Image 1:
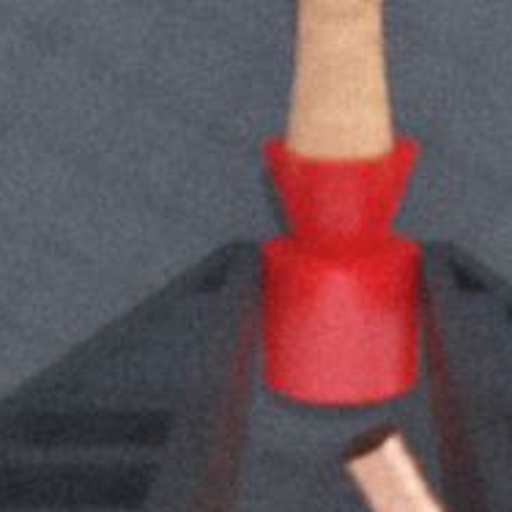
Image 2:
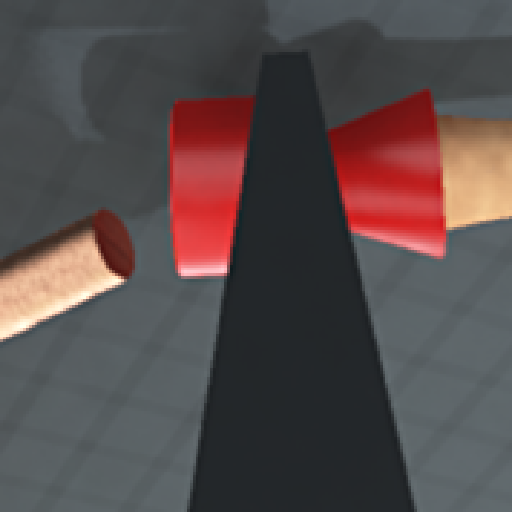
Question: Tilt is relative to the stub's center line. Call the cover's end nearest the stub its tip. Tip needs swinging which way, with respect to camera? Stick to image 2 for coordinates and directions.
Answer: Away from the camera.

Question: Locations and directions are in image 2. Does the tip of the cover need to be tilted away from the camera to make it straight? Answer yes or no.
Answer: yes

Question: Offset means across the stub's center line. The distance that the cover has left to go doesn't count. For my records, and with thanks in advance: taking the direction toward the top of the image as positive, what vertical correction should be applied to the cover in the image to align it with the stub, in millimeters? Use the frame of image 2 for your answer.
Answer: -2 mm

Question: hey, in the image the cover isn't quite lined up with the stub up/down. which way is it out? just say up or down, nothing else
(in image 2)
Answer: up

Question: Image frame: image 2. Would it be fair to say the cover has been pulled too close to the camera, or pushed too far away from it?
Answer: pushed

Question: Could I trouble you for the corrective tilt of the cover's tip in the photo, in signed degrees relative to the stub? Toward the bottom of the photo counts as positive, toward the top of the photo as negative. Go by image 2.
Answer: +22°

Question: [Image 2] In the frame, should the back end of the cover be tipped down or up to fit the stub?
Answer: up

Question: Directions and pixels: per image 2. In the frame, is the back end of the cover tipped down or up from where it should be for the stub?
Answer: down
